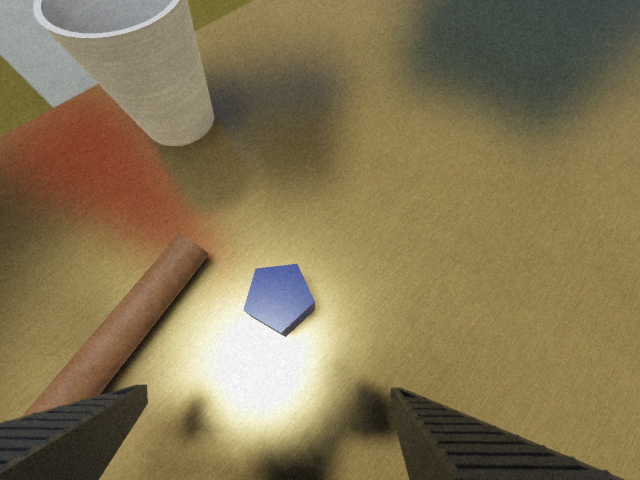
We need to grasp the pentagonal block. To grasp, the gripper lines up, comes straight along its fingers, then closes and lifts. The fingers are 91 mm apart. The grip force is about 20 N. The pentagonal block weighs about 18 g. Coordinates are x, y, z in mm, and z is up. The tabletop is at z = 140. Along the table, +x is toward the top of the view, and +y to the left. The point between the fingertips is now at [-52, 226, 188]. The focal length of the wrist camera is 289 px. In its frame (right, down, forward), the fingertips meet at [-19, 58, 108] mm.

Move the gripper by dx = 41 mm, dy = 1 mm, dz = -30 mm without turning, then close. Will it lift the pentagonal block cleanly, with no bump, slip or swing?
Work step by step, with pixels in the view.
Open fingertips: [195, 301] and [368, 304]
Their height above the table: 18 mm
Way in: clear.
The fingers overlap it by 7 mm from their tips.
Width at the pads: 35 mm
Once gripped, the pads press on it head-on.
Weight: about 18 g
Center of mass: [280, 299]
The pads can hold that.
Answer: Yes.

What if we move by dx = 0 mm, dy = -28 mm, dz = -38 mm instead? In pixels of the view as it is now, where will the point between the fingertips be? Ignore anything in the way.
[337, 389]

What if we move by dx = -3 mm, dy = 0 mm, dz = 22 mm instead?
[257, 413]

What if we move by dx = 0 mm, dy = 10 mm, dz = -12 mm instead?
[250, 392]

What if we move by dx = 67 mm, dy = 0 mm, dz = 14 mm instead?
[275, 220]

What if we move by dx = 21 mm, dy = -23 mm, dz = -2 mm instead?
[328, 336]

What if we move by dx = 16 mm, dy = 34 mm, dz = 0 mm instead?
[186, 349]

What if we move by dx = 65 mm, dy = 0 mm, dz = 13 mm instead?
[275, 224]
